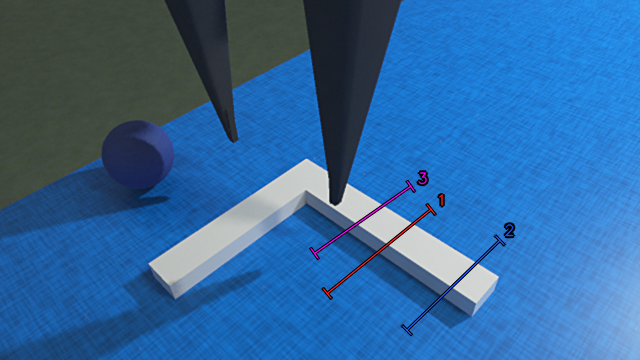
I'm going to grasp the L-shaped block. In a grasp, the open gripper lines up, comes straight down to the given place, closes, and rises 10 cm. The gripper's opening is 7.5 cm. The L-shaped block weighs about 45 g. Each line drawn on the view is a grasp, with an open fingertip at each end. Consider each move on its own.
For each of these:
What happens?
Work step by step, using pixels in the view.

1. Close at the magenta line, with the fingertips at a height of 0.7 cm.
Open fingertips: [314, 253] and [410, 186]
Way in: clear.
The fingers overlap it by 0.4 cm from their tips.
Width at the pads: 1.9 cm
Once gripped, the pads press on it about 5° from head-on.
Weight: about 45 g
Center of mass: [318, 228], 2.9 cm horizontally from the middle of where it's gripped
The pads can hold that.
Answer: It's held firmly, and lifts cleanly.

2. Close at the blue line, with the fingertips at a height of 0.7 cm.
Open fingertips: [406, 330] and [499, 240]
Way in: clear.
The fingers overlap it by 0.4 cm from their tips.
Width at the pads: 1.9 cm
Once gripped, the pads press on it head-on.
Weight: about 45 g
Center of mass: [318, 228], 7.9 cm horizontally from the middle of where it's gripped
The pads can hold that.
Answer: It's held firmly, and lifts cleanly.
